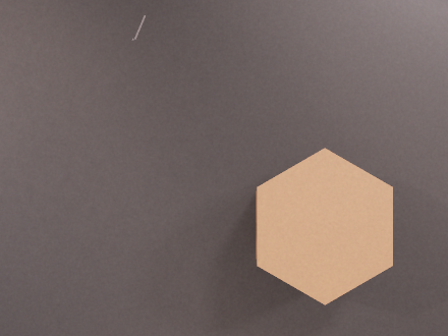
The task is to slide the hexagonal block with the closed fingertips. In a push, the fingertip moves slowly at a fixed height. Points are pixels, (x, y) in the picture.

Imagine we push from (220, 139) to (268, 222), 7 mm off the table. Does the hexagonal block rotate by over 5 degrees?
Yes.
